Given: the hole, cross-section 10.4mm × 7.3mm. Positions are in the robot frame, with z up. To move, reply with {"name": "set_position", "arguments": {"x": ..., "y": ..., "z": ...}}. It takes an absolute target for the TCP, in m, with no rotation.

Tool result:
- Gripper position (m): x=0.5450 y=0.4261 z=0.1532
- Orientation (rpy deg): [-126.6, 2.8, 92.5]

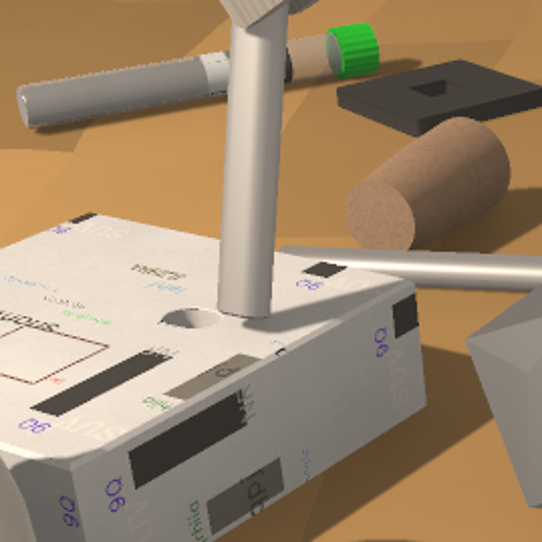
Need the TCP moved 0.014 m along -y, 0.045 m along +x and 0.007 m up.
{"name": "set_position", "arguments": {"x": 0.5900, "y": 0.4121, "z": 0.1602}}

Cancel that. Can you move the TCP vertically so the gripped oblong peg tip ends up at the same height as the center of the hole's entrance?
{"name": "set_position", "arguments": {"x": 0.5450, "y": 0.4261, "z": 0.1506}}
